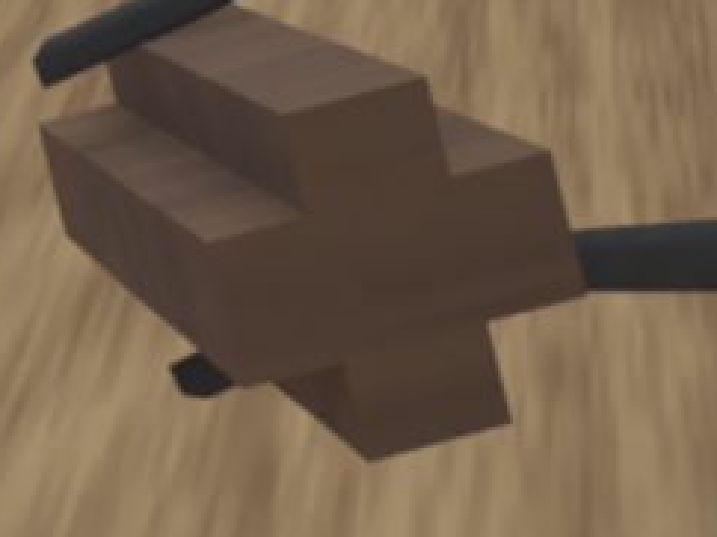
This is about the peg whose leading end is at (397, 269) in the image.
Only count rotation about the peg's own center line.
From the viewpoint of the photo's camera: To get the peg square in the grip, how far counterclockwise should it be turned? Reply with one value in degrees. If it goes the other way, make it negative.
10
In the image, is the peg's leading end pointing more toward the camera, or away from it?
Toward
